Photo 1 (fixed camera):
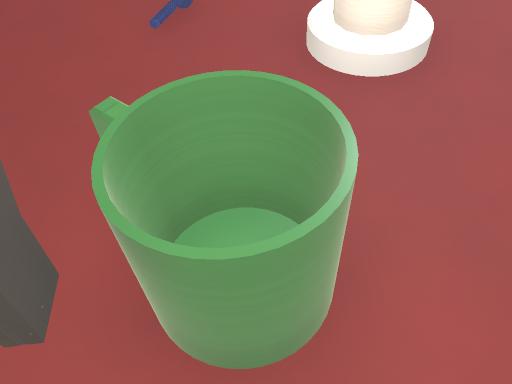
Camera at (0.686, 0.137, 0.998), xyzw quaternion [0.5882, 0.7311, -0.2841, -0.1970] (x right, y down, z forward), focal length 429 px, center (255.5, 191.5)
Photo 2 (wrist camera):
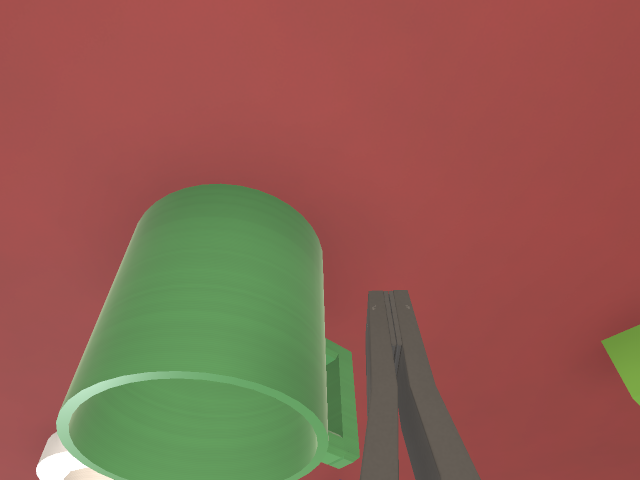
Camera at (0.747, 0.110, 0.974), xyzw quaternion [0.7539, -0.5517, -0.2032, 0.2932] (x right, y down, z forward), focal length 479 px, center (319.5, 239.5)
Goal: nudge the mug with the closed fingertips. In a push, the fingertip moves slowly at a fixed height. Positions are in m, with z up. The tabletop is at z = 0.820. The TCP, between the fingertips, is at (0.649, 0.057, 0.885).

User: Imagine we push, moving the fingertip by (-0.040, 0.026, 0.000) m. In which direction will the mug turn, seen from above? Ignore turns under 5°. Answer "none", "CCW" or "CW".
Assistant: none
